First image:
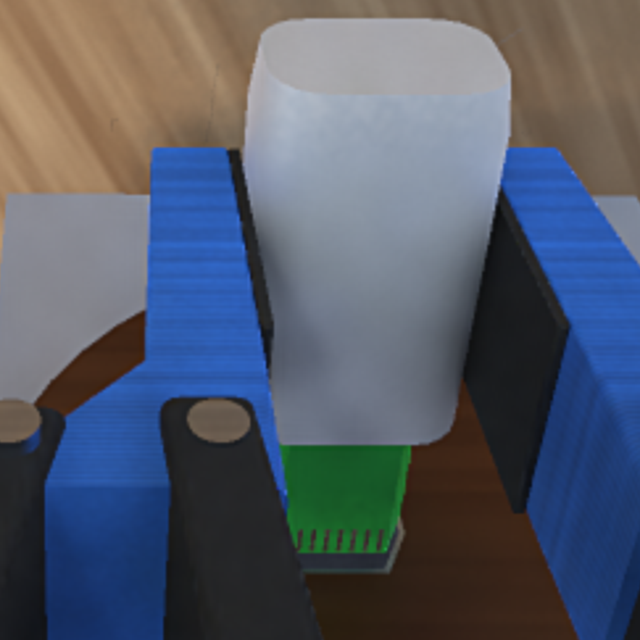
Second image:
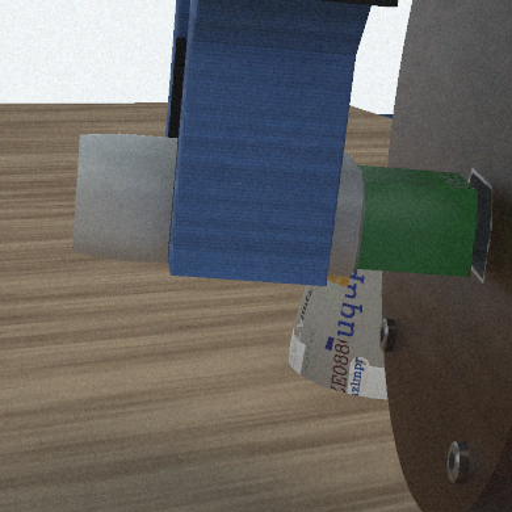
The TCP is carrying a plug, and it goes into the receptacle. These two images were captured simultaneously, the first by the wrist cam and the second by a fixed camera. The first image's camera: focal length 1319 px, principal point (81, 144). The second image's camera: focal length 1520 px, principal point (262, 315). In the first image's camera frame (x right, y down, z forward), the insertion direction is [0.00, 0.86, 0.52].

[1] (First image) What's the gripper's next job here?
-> It's lined up and straight, so slide it straight in.
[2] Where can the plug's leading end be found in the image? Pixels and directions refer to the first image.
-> (322, 511)
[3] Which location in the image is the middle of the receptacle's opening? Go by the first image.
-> (320, 523)
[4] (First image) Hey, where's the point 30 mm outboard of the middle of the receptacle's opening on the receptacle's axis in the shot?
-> (348, 320)
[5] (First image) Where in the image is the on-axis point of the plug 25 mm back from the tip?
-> (344, 342)
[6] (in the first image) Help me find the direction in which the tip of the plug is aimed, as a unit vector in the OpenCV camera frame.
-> [0.00, 0.86, 0.52]
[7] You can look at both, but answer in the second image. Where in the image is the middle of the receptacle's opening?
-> (475, 222)
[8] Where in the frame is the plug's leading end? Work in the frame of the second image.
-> (463, 221)
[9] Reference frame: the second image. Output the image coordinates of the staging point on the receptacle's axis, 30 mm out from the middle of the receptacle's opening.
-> (282, 207)
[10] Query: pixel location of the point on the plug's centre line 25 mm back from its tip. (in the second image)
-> (302, 209)
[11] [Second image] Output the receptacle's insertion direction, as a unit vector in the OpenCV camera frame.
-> [0.99, 0.07, 0.12]
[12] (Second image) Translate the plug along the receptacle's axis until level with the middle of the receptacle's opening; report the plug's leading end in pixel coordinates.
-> (475, 222)
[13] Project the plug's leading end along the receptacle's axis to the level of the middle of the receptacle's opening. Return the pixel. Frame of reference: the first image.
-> (320, 523)
